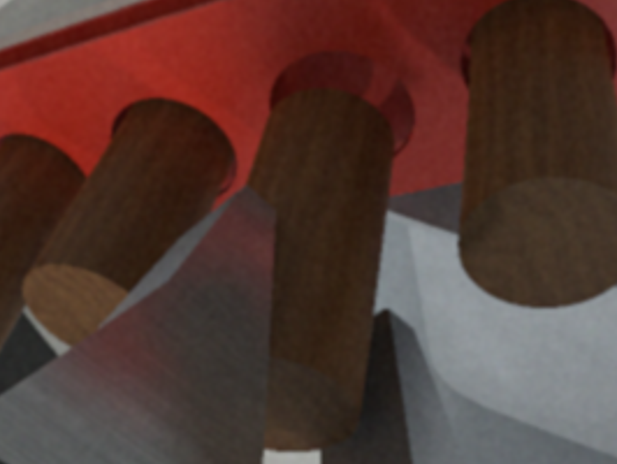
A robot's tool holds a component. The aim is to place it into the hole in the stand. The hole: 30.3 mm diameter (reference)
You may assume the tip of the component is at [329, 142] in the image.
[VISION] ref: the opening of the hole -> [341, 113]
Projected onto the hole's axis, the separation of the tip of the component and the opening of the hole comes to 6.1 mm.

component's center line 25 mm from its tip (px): [309, 229]
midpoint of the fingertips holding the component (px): [301, 283]
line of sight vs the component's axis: 40°
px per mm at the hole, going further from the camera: 3.9
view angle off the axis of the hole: 37°
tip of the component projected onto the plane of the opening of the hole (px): [334, 124]
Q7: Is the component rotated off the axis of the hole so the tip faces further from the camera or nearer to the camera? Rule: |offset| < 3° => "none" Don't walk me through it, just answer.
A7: none
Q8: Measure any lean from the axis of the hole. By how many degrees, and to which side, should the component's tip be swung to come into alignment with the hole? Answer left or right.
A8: 2 degrees, right
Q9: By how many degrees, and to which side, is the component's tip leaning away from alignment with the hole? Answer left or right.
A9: 2 degrees, left
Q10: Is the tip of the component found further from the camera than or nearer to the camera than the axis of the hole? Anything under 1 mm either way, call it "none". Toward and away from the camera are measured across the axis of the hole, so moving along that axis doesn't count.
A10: further
